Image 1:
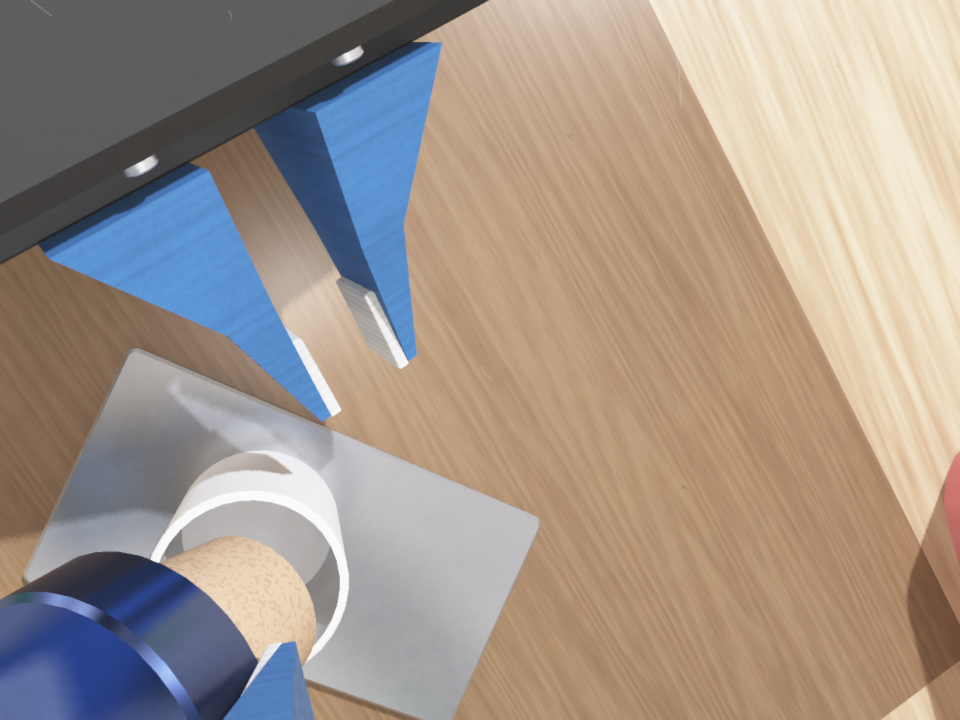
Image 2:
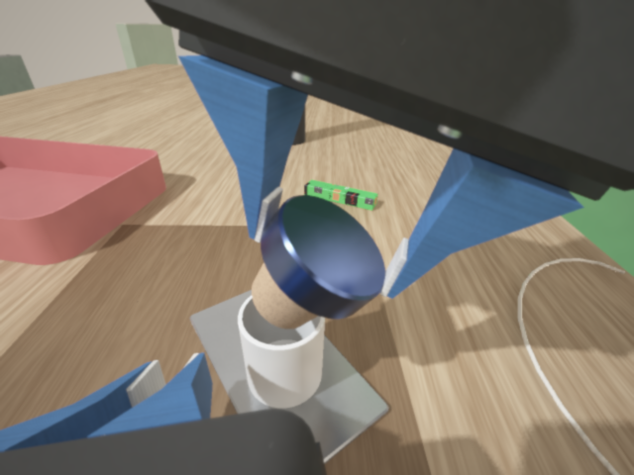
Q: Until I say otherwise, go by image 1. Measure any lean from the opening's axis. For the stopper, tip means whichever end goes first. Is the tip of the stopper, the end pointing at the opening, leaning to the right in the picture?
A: Yes
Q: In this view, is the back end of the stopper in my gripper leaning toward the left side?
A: Yes
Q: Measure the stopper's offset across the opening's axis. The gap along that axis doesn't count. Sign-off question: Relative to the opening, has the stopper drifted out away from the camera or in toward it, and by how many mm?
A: Out away from the camera, 1 mm
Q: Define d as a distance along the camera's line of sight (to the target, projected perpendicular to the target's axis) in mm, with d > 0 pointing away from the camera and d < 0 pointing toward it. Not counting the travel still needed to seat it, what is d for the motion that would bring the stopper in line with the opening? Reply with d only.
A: -1
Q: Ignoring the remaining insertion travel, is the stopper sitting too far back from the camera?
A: Yes.
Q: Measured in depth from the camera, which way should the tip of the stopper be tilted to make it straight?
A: Away from the camera
